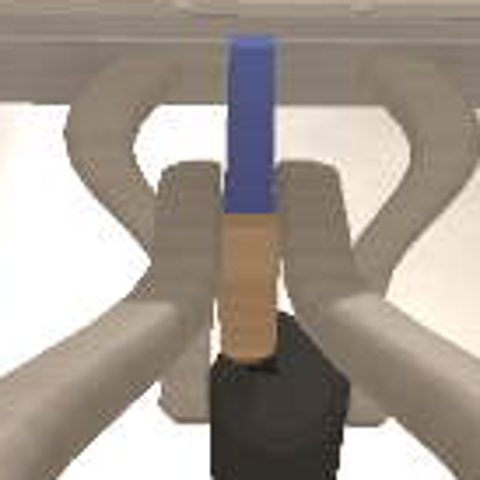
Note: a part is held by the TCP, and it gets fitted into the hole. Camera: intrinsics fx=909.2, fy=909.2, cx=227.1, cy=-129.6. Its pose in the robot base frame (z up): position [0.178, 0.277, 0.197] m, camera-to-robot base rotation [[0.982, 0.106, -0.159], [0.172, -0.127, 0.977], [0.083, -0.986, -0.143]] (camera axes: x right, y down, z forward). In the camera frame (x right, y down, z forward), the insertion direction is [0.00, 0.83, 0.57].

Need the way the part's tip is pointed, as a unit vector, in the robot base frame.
[0.00, 0.45, -0.89]

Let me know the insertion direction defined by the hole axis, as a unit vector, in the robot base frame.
[0.00, 0.45, -0.89]

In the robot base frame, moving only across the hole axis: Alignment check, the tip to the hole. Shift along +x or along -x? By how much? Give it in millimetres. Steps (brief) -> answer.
Move right ≈ 2.5 mm, along [0.99, 0.12, 0.06]
Move to the far side ≈ -1.1 mm, along [-0.14, 0.89, 0.44]
x: 2.5 × 0.99 + -1.1 × -0.14 = 2.6 mm
Final answer: 2.6 mm +x

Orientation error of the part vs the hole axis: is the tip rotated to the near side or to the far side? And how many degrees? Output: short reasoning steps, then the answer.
If it were straight, the part would be seen about 28° from end-on
It's seen about 28° from end-on
Its back end leans 28 - 28 = 0°
Final answer: 0°

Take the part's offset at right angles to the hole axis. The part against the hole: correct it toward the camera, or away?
toward the camera

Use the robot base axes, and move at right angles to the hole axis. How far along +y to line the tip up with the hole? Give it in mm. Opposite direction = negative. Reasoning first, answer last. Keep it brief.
Move right ≈ 2.5 mm, along [0.99, 0.12, 0.06]
Move to the far side ≈ -1.1 mm, along [-0.14, 0.89, 0.44]
y: 2.5 × 0.12 + -1.1 × 0.89 = -0.7 mm
Final answer: -0.7

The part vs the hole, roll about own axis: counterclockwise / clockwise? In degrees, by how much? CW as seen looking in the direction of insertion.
Can't tell exactly from this view: somewhere between 10° clockwise and 18° counterclockwise. I'd look again from closer, or from another side.
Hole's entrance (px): (264, 366)
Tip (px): (246, 356)
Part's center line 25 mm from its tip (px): (248, 252)
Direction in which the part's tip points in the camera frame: [0.00, 0.83, 0.57]

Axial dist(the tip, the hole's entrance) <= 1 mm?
Yes
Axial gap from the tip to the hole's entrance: 0.5 mm
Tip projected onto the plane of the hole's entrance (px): (246, 358)
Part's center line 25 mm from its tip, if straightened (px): (248, 252)
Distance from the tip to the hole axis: 2.7 mm
